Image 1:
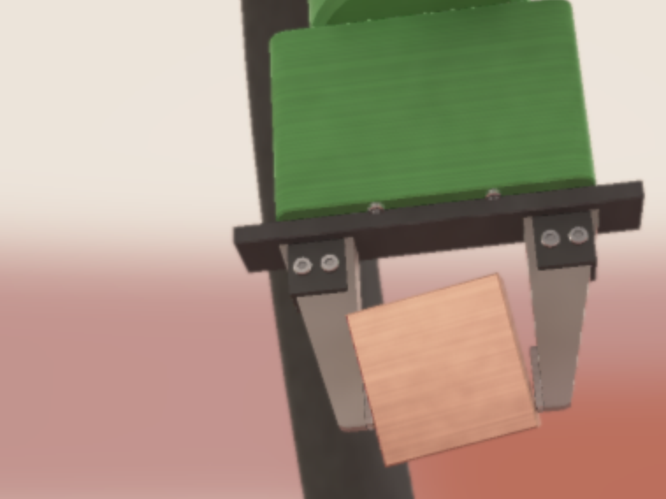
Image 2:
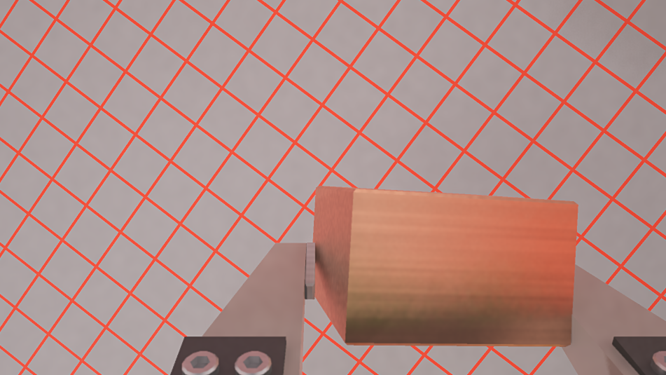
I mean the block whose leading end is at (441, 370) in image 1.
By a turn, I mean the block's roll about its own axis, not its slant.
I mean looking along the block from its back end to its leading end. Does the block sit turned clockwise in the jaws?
Yes
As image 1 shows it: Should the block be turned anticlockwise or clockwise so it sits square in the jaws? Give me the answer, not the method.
Clockwise
